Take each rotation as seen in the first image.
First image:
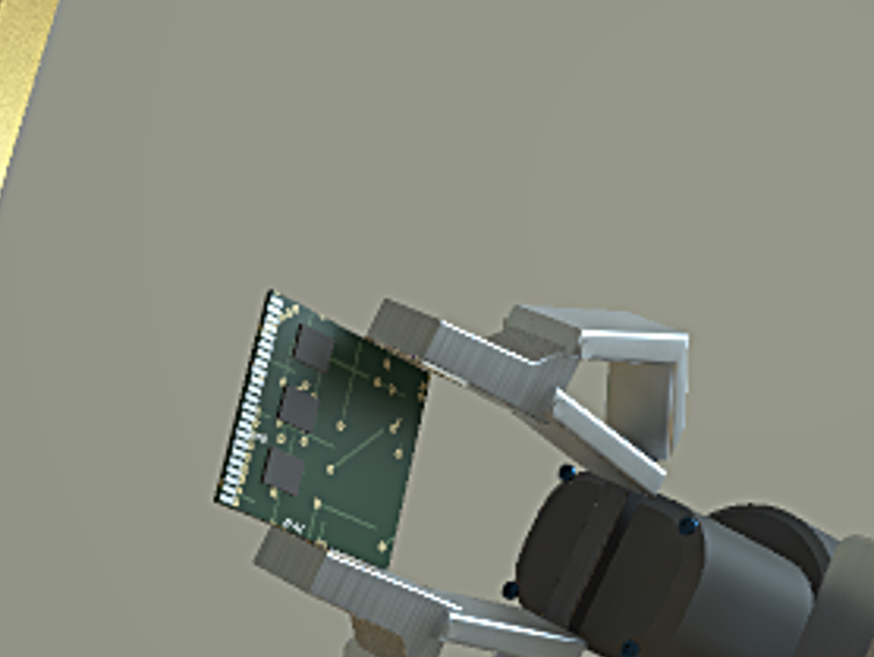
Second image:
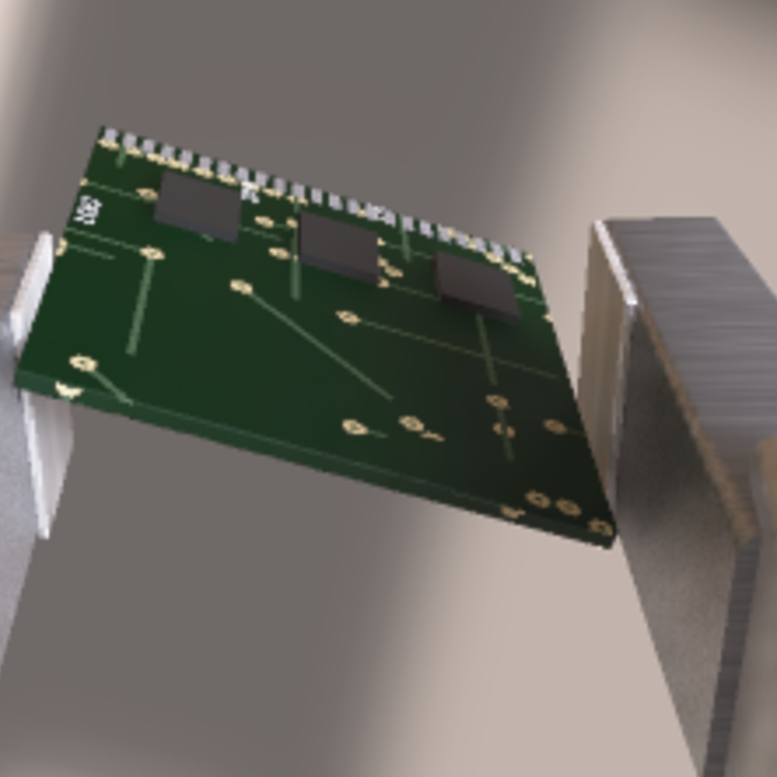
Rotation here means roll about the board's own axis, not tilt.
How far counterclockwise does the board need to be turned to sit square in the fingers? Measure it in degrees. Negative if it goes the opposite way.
-19
